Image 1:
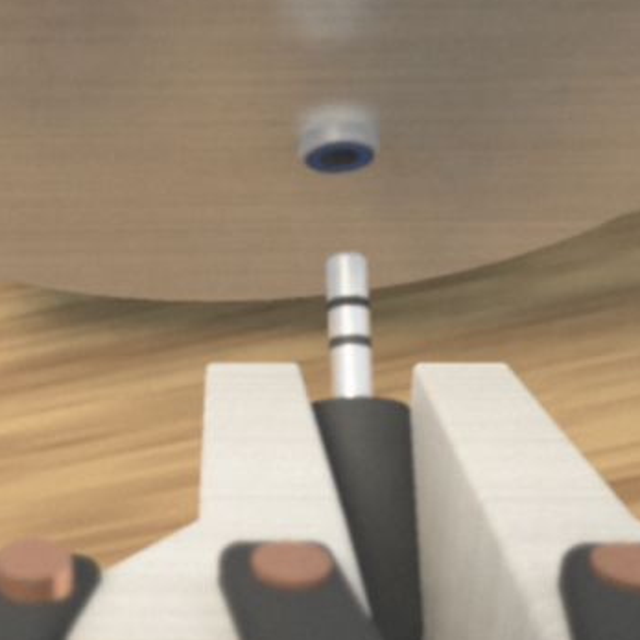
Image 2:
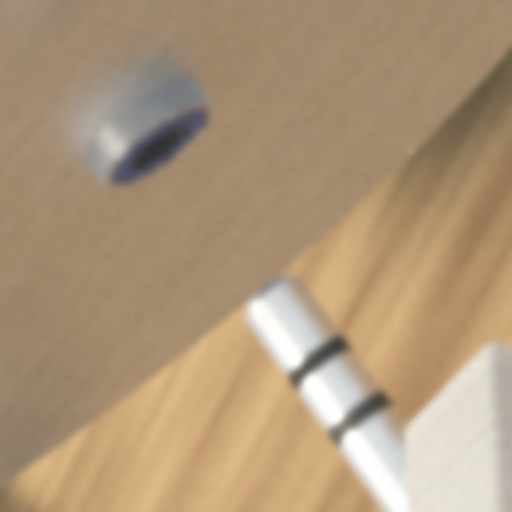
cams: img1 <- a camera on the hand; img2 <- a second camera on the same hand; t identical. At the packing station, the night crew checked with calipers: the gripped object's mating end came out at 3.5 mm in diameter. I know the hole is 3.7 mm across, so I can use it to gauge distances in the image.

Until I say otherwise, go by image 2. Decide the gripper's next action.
It's lined up and straight, so guide it straight in.
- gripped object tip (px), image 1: (346, 256)
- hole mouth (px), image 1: (339, 157)
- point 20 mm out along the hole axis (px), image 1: (351, 371)
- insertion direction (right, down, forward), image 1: [0.02, -0.95, 0.32]
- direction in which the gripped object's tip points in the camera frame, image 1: [0.03, -0.95, 0.32]
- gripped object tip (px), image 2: (266, 290)
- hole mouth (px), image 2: (159, 146)
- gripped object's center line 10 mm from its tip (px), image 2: (382, 449)
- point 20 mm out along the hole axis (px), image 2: (388, 455)
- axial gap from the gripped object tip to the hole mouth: 9.6 mm
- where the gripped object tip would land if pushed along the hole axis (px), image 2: (159, 146)
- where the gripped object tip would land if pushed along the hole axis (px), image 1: (340, 157)
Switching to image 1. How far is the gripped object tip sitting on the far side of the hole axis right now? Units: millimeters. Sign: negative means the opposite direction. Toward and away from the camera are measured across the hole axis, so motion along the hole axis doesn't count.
-0.1
